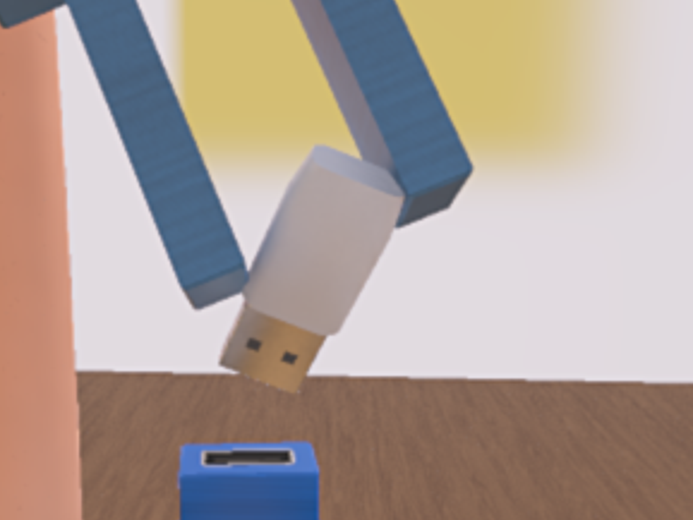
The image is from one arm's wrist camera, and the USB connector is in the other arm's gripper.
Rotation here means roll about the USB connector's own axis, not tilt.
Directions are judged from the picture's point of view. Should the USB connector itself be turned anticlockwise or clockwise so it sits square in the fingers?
anticlockwise
